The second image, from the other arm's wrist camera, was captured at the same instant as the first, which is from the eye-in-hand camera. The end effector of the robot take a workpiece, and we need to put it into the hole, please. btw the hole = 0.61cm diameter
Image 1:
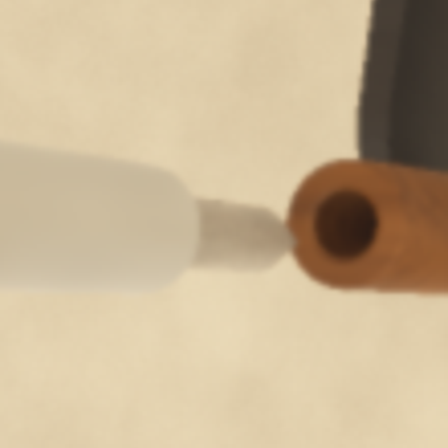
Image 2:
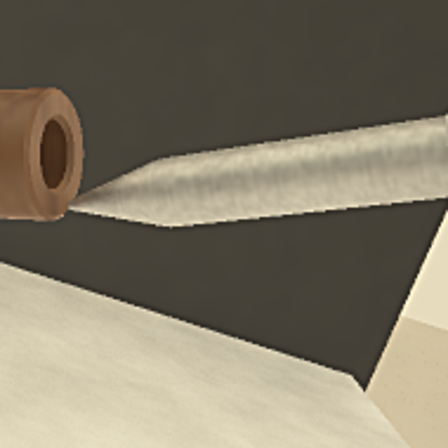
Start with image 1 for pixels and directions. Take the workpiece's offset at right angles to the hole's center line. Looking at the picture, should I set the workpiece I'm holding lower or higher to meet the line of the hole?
higher
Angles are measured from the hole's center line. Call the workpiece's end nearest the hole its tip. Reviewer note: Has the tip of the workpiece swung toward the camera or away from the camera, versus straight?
The tip has swung 8.7° away from the camera.
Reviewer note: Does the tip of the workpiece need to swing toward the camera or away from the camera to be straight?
The tip needs to swing 8.7° toward the camera.
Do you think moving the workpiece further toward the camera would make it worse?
No
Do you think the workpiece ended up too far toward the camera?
No
